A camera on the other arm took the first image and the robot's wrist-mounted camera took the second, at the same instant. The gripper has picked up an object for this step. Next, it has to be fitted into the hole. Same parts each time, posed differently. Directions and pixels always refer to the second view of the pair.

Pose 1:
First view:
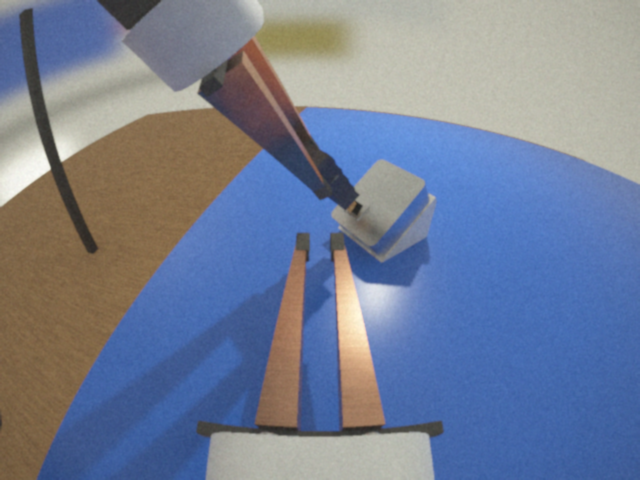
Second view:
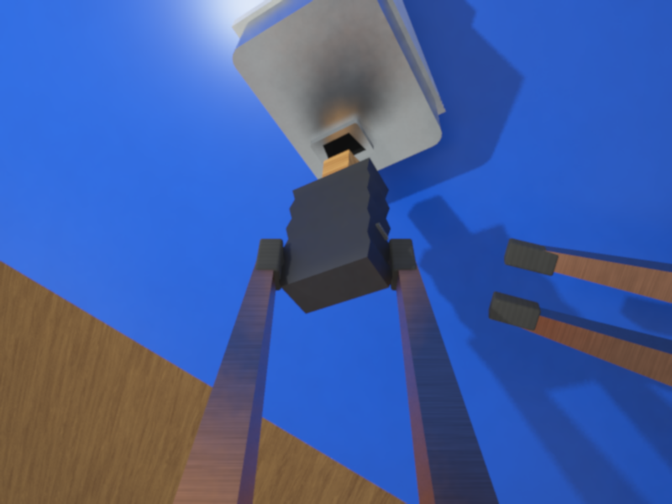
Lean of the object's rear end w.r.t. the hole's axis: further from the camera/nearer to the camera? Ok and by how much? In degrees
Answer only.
0 deg
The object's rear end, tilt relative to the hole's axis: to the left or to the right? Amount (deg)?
0 deg
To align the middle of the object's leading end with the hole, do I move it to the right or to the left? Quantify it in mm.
0 mm
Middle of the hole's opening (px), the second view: x=342, y=148
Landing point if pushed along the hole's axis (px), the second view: x=342, y=154
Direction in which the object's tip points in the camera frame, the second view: [0.04, -0.71, 0.71]
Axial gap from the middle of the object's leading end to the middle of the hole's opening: 7 mm

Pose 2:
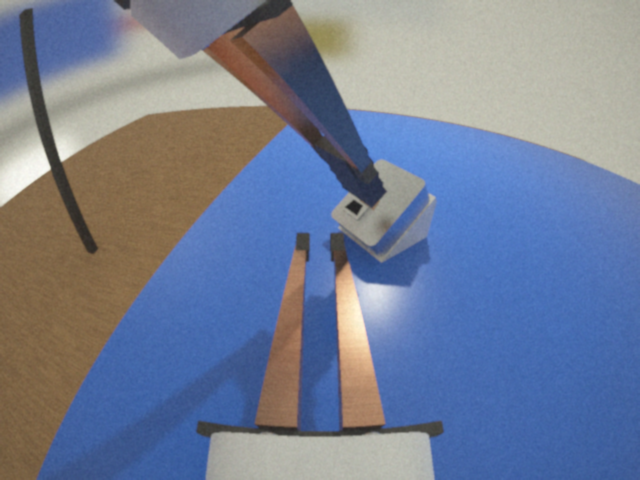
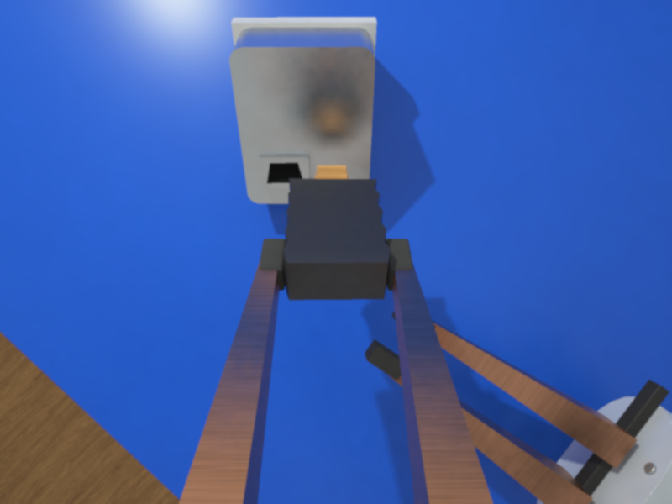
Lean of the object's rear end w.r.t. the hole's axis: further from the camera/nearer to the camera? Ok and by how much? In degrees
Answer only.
Nearer, 2 deg
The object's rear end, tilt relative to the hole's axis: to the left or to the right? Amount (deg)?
Right, 1 deg
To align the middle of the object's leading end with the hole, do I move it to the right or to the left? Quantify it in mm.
Left, 21 mm
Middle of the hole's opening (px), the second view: x=284, y=173
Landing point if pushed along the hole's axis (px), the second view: x=331, y=157
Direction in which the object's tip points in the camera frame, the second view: [-0.03, -0.62, 0.78]
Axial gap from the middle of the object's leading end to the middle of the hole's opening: 15 mm

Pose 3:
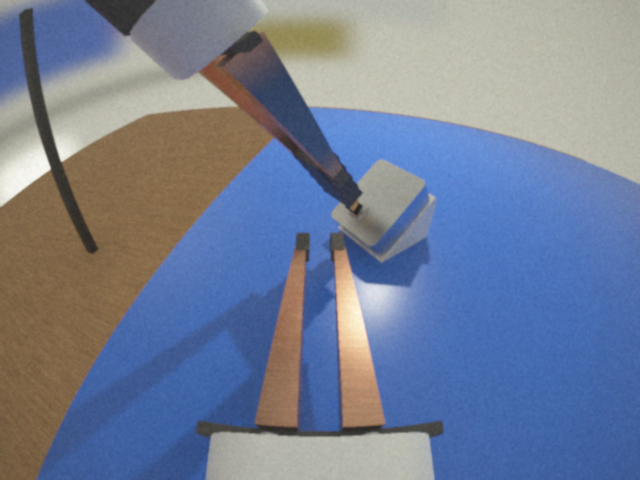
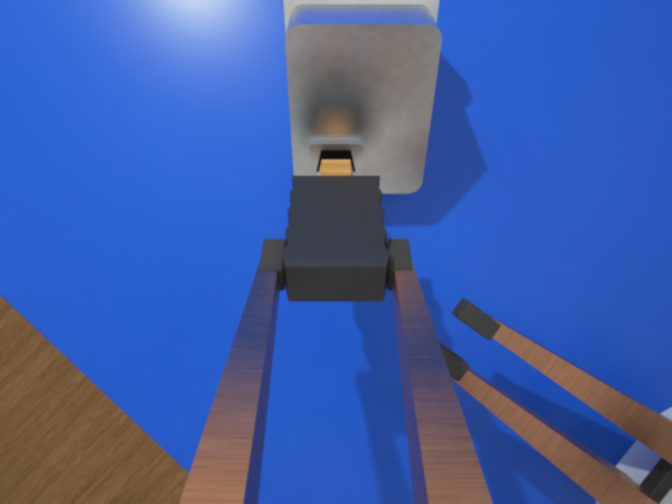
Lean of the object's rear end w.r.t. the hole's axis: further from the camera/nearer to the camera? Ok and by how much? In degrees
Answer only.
0 deg
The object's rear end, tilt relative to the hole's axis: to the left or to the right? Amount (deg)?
0 deg
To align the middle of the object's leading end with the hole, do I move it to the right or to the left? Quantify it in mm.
0 mm
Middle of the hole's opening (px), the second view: x=335, y=160
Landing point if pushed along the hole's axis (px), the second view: x=335, y=160
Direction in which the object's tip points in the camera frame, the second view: [0.00, -0.67, 0.75]
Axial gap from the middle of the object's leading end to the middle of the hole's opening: 7 mm

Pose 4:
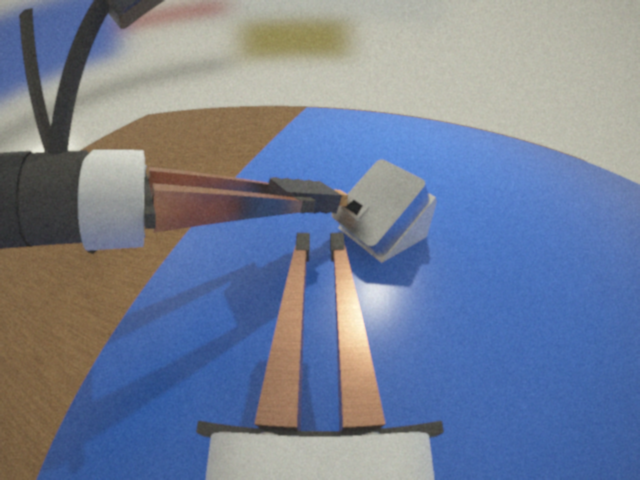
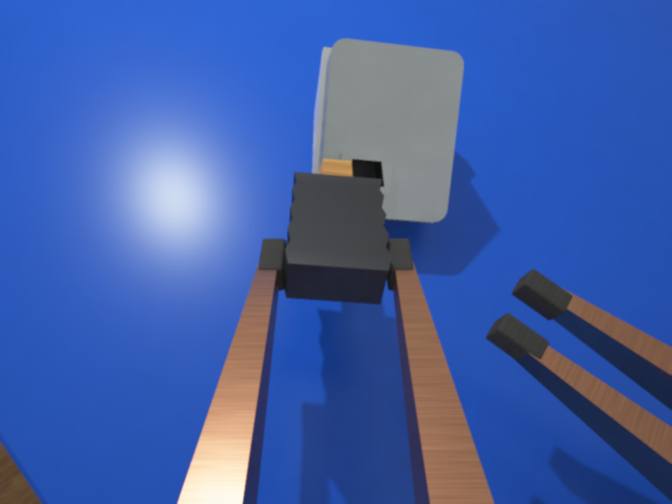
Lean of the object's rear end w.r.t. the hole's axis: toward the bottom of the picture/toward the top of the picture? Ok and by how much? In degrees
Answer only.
Down, 33 deg
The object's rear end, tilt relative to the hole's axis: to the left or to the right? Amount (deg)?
Left, 5 deg
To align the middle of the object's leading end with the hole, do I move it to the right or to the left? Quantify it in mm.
Right, 14 mm
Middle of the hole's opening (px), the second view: x=365, y=172
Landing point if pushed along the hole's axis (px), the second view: x=335, y=169
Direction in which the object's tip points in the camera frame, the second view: [0.00, -0.67, 0.75]
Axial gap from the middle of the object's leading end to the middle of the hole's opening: 5 mm

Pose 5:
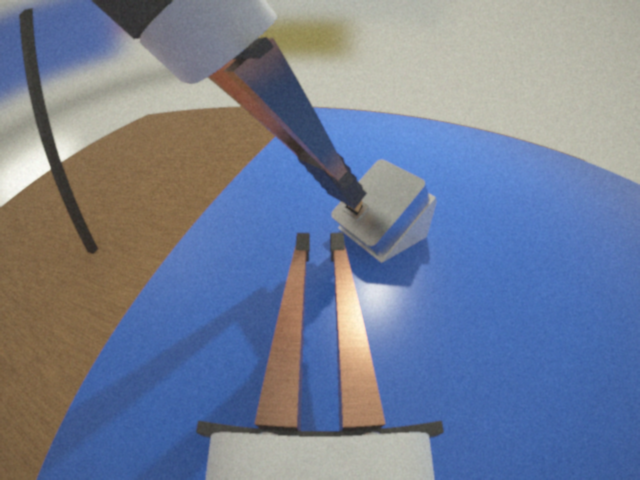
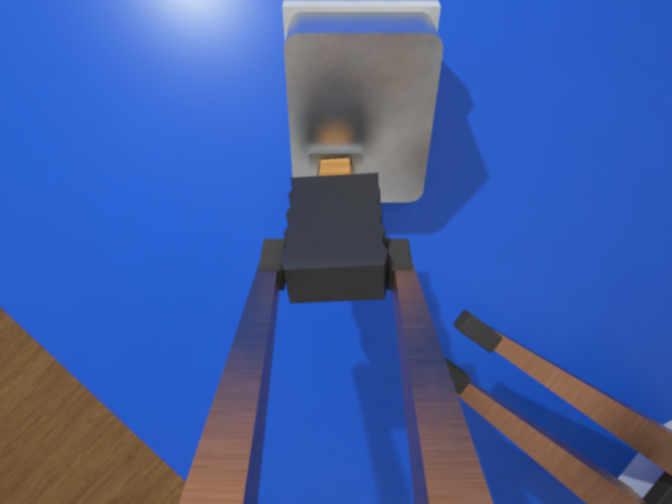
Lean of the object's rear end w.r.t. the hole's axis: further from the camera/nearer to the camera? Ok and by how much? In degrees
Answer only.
0 deg
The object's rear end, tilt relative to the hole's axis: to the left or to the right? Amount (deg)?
0 deg
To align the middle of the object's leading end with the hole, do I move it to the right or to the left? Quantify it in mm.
0 mm
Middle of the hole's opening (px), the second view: x=335, y=170
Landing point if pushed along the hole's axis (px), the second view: x=335, y=166
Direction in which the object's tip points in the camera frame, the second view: [0.00, -0.67, 0.74]
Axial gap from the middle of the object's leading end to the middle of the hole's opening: 2 mm
